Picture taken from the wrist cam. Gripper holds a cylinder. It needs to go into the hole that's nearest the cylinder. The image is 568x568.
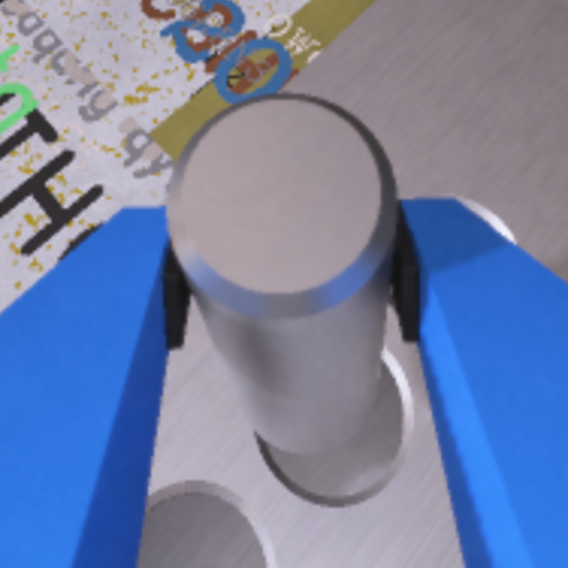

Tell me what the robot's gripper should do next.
Shift the cylinder 5.3 mm right and 1.5 mm down in the image. Then guide it straight in.
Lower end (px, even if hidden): (306, 371)
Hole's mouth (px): (332, 409)
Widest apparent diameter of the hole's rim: 164 px
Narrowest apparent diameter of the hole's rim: 143 px
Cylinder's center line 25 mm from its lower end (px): (300, 331)
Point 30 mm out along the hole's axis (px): (335, 372)

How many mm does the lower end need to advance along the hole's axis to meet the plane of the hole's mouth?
Hard to tell when looking along the axis: roughly 11 to 32 mm. A side view would settle it.
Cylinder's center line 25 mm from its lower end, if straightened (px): (305, 331)
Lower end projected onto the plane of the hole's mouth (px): (306, 401)
